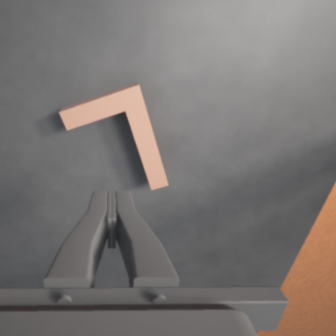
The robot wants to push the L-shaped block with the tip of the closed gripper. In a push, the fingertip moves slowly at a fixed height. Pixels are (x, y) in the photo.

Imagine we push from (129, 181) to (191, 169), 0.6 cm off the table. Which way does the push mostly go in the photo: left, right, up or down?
right

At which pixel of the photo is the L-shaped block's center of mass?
(127, 129)

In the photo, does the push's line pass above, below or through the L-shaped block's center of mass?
Below it

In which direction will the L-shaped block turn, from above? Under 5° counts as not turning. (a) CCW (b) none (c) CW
a
